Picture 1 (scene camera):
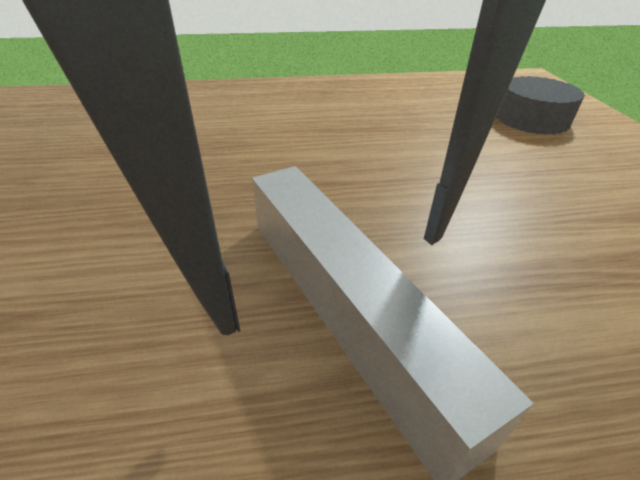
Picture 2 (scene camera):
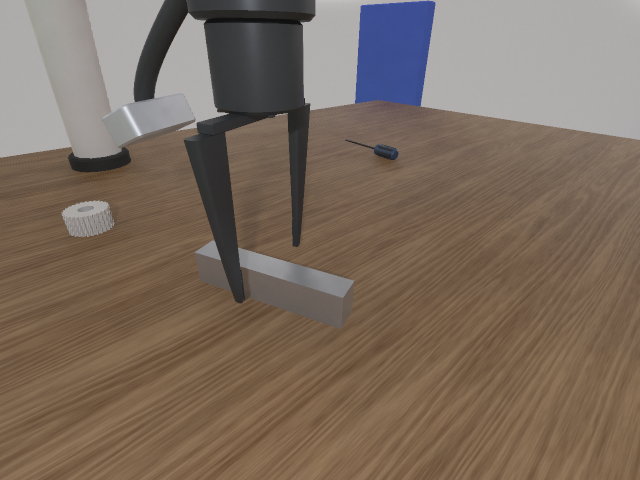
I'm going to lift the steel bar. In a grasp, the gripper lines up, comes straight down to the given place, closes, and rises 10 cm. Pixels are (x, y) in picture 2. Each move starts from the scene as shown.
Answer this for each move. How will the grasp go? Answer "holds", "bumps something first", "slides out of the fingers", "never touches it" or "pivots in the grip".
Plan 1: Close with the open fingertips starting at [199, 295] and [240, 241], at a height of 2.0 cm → pivots in the grip
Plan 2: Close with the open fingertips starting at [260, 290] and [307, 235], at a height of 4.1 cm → never touches it
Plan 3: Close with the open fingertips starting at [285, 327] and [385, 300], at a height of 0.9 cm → slides out of the fingers
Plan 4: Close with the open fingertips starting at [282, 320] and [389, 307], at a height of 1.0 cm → slides out of the fingers
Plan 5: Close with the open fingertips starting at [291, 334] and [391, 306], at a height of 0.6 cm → slides out of the fingers
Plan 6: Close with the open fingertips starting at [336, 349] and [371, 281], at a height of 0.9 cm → never touches it
